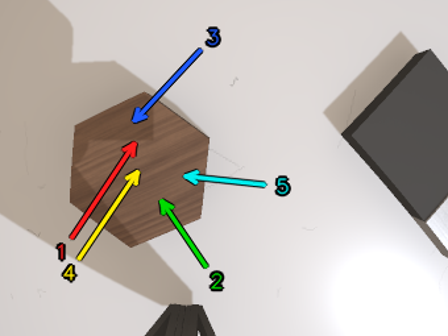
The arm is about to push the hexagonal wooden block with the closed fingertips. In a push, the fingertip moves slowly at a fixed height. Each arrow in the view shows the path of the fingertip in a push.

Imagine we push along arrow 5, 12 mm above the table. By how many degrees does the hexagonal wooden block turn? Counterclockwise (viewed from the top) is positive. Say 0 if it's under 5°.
0
